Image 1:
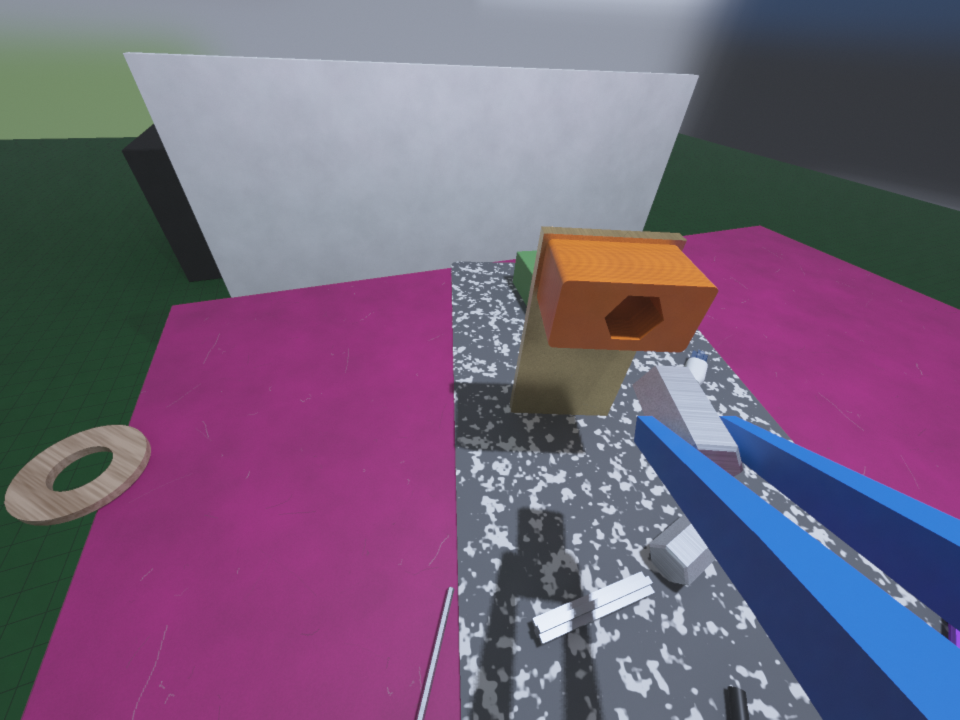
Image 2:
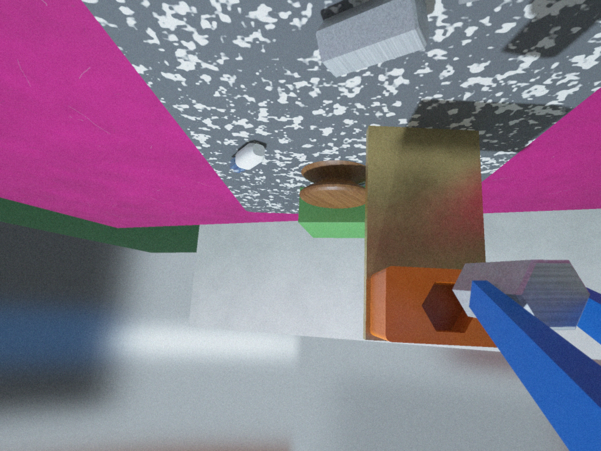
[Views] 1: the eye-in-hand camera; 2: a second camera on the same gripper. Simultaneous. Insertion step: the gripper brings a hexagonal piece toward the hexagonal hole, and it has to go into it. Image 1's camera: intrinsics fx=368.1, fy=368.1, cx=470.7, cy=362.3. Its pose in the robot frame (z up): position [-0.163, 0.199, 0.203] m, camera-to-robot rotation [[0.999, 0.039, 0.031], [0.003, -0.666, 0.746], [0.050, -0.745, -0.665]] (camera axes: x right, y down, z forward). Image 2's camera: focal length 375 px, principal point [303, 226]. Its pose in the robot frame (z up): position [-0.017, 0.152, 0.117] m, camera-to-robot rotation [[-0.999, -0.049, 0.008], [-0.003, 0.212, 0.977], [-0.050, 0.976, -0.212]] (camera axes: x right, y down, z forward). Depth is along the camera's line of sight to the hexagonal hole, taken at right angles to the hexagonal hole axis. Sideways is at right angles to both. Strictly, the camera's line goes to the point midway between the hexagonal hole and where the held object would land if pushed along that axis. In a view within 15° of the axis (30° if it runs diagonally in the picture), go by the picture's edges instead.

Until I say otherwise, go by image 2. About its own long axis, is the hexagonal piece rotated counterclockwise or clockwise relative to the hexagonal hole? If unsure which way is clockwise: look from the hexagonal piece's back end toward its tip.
Counterclockwise

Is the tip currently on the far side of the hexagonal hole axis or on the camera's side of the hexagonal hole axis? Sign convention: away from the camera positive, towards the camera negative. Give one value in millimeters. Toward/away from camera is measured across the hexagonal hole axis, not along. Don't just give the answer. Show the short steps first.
Image 2: tip at [479, 289], hexagonal hole at [449, 307]
Image 1: tip at [662, 385], hexagonal hole at [634, 318]
Let g be the gap along the axis, d the offset away from image 2's camera, and s the offset downward in image 2
s ≈ -6.6 mm
In image 2 it looks 11.3 mm out along the axis: 0.36 g + 0.93 d + 0.04 s = 11.3
In image 1 it looks 27.3 mm out along the axis: 0.66 g - 0.42 d - 0.62 s = 27.3
Solving: g = 34.6 mm, d = -0.9 mm
Answer: -0.9

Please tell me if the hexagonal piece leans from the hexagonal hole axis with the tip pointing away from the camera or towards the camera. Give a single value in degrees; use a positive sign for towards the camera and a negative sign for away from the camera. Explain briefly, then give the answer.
If it were straight, the hexagonal piece would be seen about 25° from end-on
It's seen about 30° from end-on
Its back end leans 30 - 25 = 5° away from the camera, so its tip points towards the camera
Answer: 5

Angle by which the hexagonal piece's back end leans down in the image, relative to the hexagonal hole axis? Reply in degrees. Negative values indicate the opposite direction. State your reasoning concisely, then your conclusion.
Tip at [479, 289]
30 mm back along its center line: [533, 293]
If it were straight, that would be at [524, 284]
The difference has a component of 8.8 px down in the image
At about 3.33 px/mm, that's 8.8 / 3.33 = 2.6 mm
Its back end leans asin(2.6 / 30) = 5° that way, so its tip points up in the image
Answer: 5

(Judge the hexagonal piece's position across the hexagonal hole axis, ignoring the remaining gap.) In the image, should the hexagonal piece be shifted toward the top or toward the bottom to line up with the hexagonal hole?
Toward the bottom

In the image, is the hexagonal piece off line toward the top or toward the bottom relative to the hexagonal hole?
Toward the top

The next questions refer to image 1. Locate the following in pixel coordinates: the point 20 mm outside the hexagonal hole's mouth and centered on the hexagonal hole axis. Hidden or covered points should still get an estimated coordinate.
[650, 347]

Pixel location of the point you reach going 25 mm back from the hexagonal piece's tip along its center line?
[686, 434]

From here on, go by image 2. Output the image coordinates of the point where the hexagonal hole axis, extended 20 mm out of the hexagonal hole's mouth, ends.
[467, 306]

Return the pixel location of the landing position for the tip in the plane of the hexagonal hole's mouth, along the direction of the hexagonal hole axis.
[445, 292]

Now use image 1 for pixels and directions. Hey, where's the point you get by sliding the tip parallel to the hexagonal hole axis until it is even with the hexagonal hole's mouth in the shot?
[632, 330]

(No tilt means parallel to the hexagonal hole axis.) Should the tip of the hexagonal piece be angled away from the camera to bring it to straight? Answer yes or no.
no

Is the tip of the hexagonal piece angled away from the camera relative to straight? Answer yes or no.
yes
